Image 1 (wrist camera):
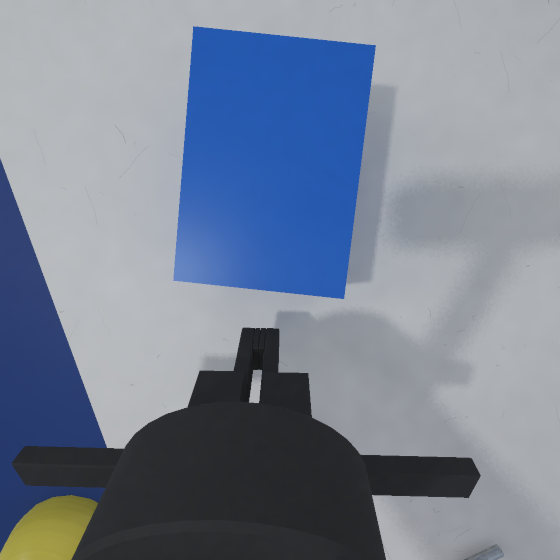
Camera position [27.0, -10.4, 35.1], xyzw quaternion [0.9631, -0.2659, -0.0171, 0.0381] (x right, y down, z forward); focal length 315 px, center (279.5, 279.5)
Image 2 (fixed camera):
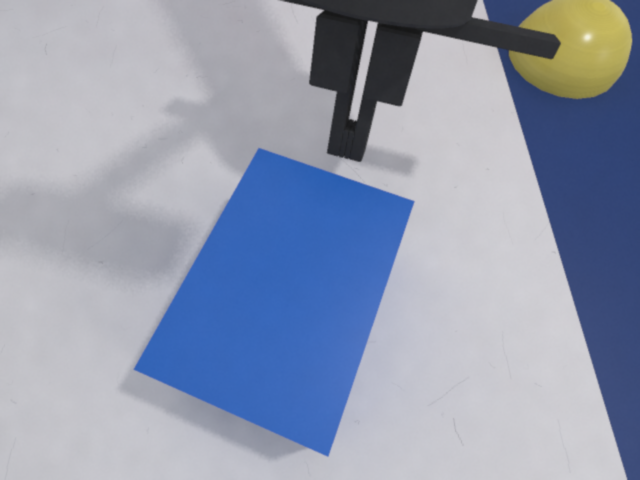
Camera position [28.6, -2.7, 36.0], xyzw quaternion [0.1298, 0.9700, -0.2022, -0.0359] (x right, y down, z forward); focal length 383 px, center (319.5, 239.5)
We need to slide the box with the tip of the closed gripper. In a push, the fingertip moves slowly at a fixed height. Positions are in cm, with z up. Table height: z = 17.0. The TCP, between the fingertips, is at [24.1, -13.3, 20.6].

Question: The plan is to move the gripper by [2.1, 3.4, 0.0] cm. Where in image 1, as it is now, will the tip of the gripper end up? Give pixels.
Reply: [262, 252]

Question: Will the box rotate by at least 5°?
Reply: No

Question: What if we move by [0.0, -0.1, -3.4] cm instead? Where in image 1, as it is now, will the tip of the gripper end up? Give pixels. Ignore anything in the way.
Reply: [265, 323]

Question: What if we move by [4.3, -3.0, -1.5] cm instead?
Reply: [364, 338]

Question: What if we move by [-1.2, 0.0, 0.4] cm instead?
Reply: [238, 353]
